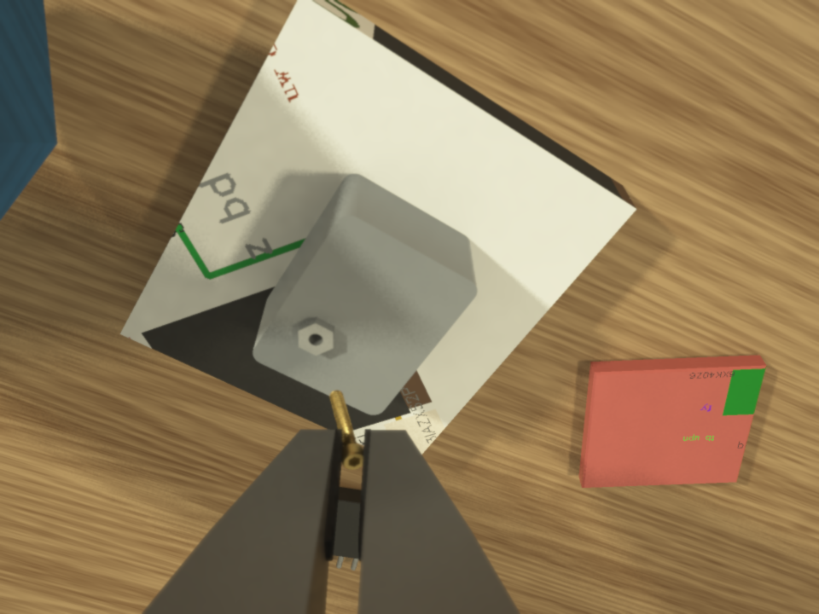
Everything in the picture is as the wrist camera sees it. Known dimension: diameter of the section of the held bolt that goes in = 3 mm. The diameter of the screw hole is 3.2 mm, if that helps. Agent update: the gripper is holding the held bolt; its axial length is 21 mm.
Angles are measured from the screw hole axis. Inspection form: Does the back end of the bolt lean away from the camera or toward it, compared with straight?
The back end leans 3° toward the camera.
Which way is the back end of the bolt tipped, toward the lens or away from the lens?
Toward the lens
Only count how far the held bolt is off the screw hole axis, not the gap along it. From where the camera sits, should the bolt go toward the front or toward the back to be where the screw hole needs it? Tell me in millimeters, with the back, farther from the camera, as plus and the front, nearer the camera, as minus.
-6.2 mm
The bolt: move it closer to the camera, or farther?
Closer
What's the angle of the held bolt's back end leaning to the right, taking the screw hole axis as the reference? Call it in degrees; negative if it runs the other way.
13
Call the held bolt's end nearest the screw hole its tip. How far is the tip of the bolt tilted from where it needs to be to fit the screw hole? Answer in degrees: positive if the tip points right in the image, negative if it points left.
-13°
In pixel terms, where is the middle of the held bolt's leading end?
[336, 395]
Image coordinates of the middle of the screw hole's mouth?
[315, 339]
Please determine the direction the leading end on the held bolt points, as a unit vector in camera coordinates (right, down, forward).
[-0.24, -0.52, 0.82]
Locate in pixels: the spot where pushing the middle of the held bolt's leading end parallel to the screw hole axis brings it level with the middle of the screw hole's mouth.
[339, 365]
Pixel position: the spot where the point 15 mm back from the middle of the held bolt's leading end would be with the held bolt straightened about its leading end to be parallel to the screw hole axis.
[330, 443]
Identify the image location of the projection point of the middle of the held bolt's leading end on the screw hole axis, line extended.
[311, 369]
